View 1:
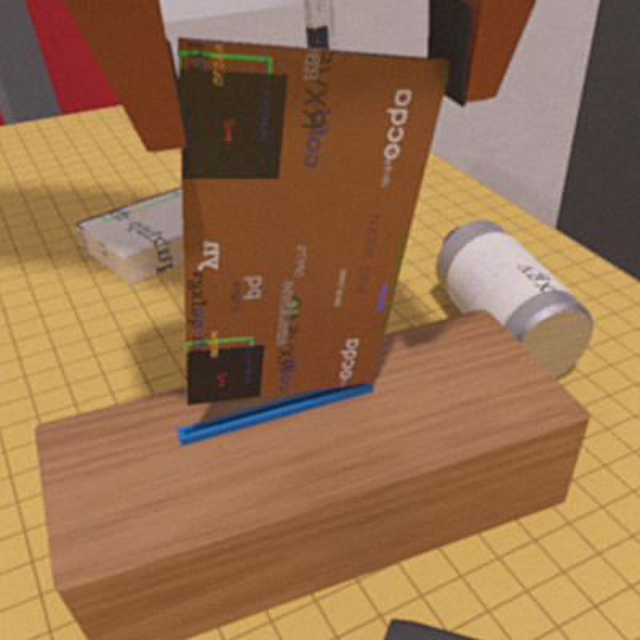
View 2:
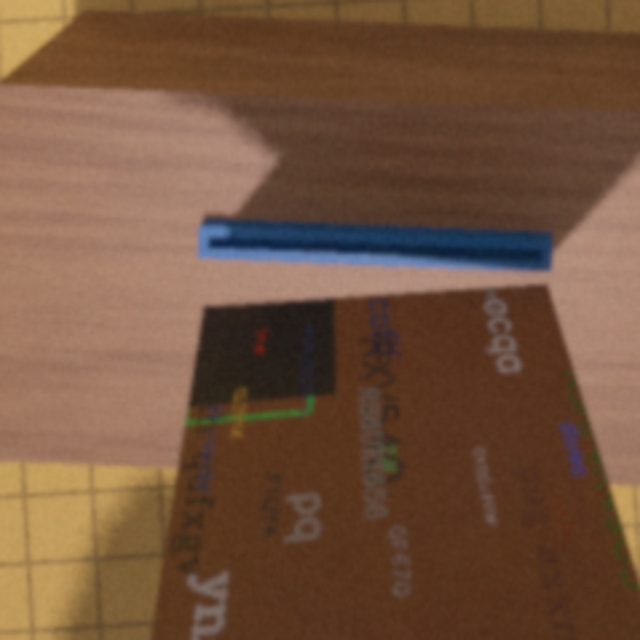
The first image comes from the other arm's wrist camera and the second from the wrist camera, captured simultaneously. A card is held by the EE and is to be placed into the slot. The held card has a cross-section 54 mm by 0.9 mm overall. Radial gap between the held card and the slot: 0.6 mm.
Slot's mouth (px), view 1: (278, 406)
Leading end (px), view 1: (284, 392)
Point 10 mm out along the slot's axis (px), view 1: (274, 379)
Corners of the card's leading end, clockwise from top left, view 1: (191, 403), (367, 381), (368, 383), (192, 405)
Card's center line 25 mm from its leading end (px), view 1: (293, 319)
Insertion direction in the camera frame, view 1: [0.01, 0.69, 0.73]
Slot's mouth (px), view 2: (375, 249)
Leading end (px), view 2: (380, 295)
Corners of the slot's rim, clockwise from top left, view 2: (210, 236), (540, 249), (540, 261), (210, 248)
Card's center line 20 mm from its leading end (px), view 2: (388, 403)
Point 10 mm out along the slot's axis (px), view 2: (368, 287)
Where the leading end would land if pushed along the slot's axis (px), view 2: (385, 269)
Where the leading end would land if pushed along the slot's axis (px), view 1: (287, 411)
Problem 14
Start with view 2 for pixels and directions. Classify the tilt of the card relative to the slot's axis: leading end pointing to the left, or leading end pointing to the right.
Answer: Left
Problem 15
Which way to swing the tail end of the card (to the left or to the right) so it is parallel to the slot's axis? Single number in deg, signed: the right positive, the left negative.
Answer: -10.5
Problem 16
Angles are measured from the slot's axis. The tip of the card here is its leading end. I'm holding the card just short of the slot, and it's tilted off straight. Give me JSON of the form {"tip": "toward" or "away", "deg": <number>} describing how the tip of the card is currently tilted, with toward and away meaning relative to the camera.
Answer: {"tip": "toward", "deg": 5.1}
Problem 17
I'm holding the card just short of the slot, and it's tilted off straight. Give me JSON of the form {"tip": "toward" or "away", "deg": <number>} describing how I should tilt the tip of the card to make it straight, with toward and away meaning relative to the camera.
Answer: {"tip": "away", "deg": 5.1}
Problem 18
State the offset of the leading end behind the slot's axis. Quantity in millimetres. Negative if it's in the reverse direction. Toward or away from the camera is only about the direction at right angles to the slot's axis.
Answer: 3.0
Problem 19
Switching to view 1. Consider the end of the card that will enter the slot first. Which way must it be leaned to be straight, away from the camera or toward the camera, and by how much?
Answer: Toward the camera, 4.1°
